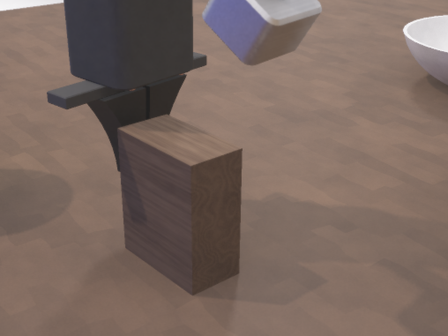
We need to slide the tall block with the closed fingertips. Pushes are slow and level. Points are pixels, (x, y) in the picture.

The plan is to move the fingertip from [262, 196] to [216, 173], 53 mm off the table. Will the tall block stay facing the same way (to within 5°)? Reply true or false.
false
